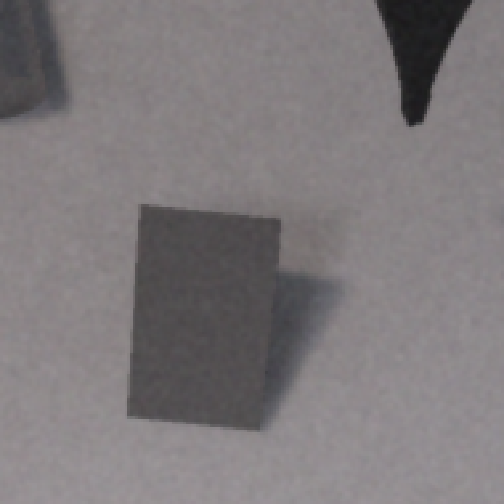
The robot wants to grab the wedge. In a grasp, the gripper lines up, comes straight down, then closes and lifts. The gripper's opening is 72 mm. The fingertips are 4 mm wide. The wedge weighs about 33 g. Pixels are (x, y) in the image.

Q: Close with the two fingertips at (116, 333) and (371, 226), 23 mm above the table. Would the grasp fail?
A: Yes
